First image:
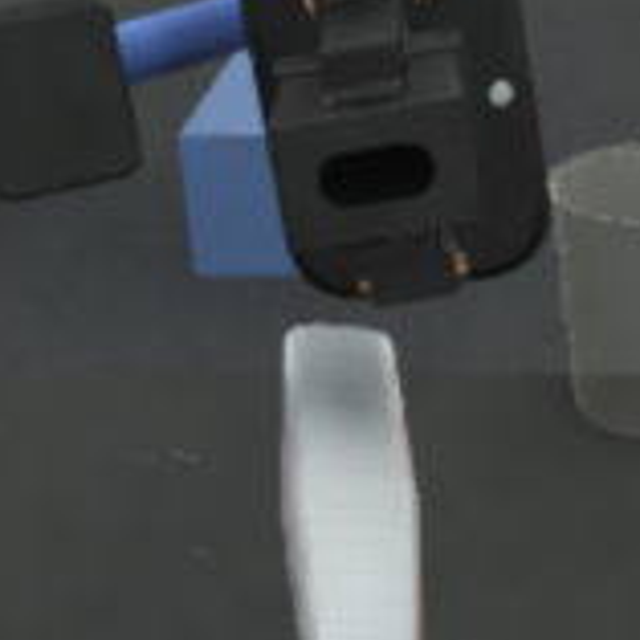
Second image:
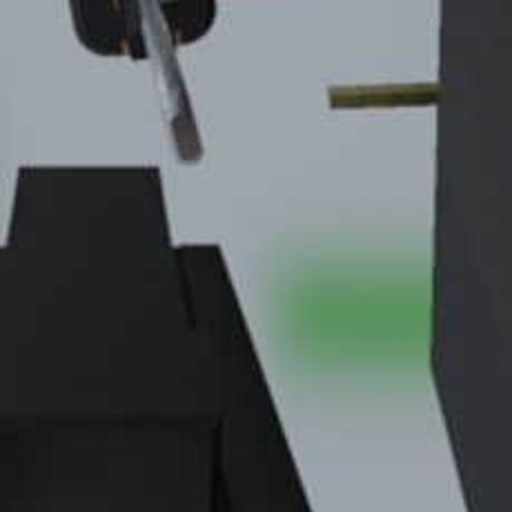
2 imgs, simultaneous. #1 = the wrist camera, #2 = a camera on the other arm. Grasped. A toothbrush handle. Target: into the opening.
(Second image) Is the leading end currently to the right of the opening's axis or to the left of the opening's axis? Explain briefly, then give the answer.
Leading end at (184, 137), opening at (89, 255)
Gap along the axis ≈ 21.5 mm
Pushed straight in, it lands at (200, 205)
Its miss has a component of 116.1 px to the right
Scale that way ≈ 7.75 px/mm
Offset = 116.1 / 7.75 = 15.0 mm
Answer: right

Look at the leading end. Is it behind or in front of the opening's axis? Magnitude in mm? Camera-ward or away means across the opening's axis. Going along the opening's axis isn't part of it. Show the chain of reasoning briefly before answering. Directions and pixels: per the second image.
The second image: leading end at (184, 137), opening at (89, 255)
The first image: leading end at (337, 337), opening at (376, 175)
Let g be the gap along the axis, d the offset away from the second image's camera, and s the offset to the right in the second image
s ≈ 15.0 mm
In the second image it looks 17.0 mm out along the axis: 0.51 g - 0.86 d + 0.1 s = 17.0
In the first image it looks -3.9 mm across the axis (right is positive): 1.0 d + 0.1 s = -3.9
Solving: g = 21.3 mm, d = -5.4 mm
Answer: 5.4 mm in front

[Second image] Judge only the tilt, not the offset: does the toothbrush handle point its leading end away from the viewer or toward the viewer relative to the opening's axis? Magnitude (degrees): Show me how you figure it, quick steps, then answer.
Leading end at (184, 137)
50 mm back along its center line: (160, 49)
If it were straight, that would be at (160, 36)
The difference has a component of 12.9 px away from the viewer
At about 4.72 px/mm, that's 12.9 / 4.72 = 2.7 mm
Its back end leans asin(2.7 / 50) = 3° that way, so its leading end points toward the viewer
Answer: 3° toward

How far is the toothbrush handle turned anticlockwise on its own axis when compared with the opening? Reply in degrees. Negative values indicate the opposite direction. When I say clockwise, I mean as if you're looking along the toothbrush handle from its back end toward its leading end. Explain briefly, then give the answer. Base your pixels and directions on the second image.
Across its leading end, its midline runs from (174, 140) to (193, 135)
Matched to the opening, that would run from (174, 137) to (193, 137)
So it's rolled about 15° clockwise
Answer: -15

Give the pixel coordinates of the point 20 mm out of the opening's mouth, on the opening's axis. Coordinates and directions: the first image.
(375, 212)

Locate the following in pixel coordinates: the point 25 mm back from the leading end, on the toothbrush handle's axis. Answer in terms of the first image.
(342, 408)

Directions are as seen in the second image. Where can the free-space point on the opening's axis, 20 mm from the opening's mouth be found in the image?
(89, 185)

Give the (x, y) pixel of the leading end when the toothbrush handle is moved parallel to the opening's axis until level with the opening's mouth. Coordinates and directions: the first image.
(342, 287)
